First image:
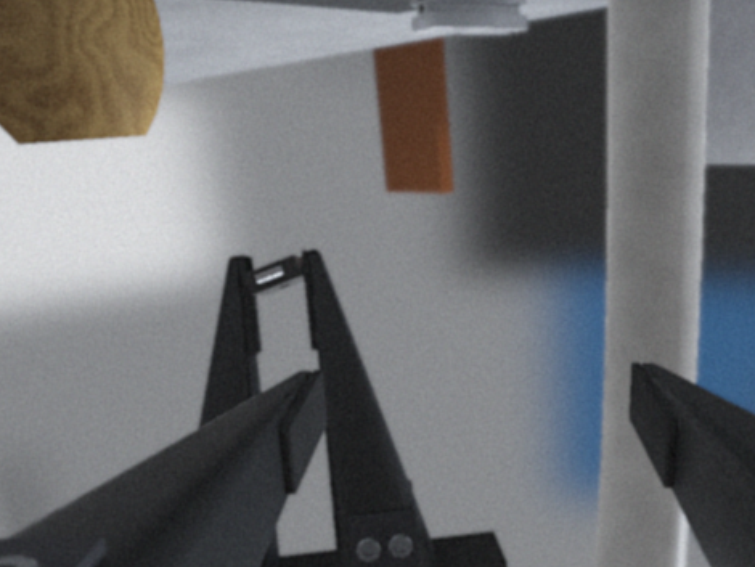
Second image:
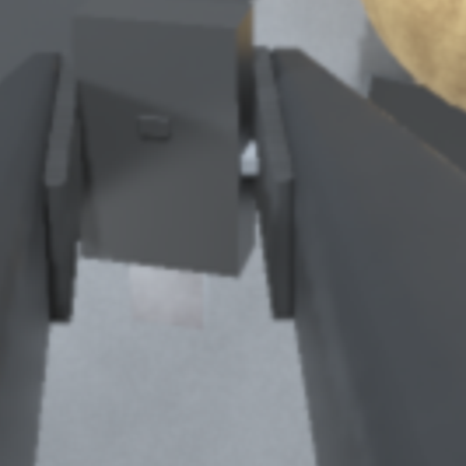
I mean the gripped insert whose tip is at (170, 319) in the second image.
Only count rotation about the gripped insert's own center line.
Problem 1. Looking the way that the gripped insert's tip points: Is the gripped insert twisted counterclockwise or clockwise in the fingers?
clockwise
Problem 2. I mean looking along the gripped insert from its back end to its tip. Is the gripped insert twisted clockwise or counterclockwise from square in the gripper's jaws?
clockwise
